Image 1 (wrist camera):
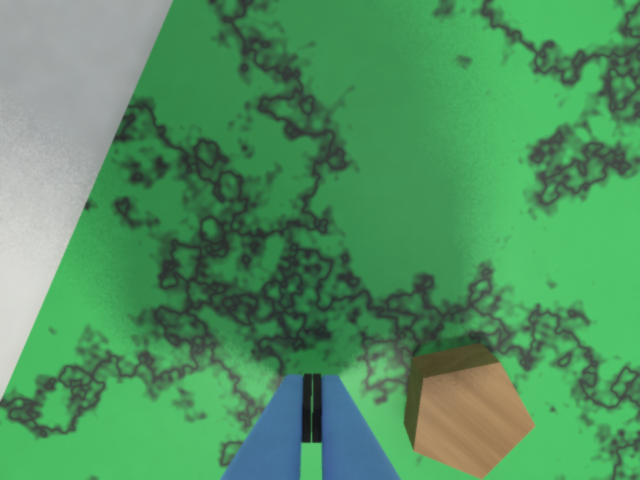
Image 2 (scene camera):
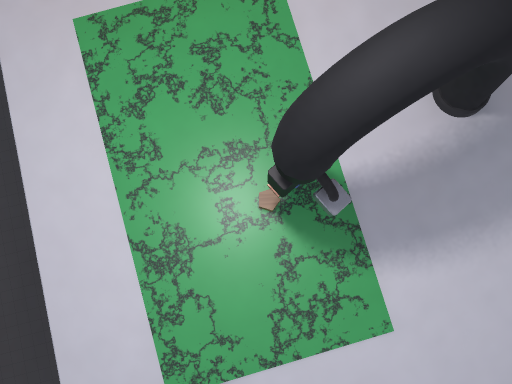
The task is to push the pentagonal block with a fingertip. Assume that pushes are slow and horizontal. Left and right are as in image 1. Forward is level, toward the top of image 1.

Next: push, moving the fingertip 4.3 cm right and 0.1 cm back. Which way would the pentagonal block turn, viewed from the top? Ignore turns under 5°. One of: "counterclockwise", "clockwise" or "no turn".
clockwise

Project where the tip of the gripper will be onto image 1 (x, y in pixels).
(460, 392)
